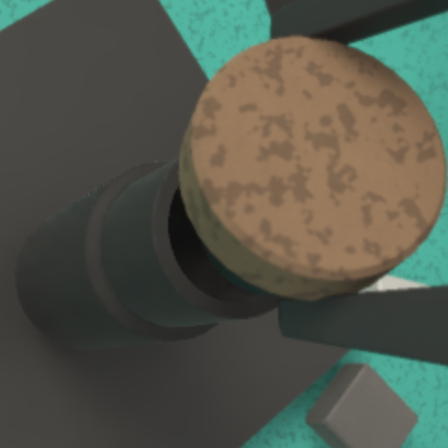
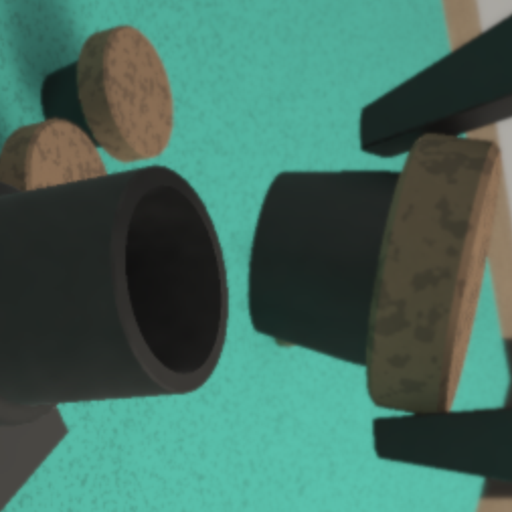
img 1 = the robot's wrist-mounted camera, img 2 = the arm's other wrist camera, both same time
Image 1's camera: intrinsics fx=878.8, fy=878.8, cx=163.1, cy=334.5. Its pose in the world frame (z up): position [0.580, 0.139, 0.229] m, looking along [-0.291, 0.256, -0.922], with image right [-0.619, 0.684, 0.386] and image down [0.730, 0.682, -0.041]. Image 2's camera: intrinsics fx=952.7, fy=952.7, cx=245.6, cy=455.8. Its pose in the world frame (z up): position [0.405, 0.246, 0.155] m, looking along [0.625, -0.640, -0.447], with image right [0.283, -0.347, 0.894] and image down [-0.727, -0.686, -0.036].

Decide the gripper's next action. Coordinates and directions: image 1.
Tilt the held plug's rear end 17° toward the bottom of the picture and 7° further from the camera, pivoting on its leading end. Shift the held plug 1.7 mm toward the top of the picture and 2.9 mm further from the camera. Then push it straight in.
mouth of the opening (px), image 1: [236, 229]
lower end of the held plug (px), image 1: [264, 230]
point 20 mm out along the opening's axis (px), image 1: [292, 211]
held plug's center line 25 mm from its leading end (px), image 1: [315, 162]
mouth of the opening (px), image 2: [177, 280]
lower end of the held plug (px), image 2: [273, 254]
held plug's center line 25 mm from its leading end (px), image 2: [446, 281]
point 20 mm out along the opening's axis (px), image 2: [301, 264]
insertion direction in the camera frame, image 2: [-0.89, 0.04, 0.45]
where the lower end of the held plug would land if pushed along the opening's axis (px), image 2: [184, 266]
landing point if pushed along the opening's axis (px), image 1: [225, 242]
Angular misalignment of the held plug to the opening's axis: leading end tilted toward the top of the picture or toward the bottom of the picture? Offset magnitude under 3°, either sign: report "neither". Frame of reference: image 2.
up
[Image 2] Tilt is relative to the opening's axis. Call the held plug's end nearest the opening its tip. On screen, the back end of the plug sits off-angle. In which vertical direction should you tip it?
Up
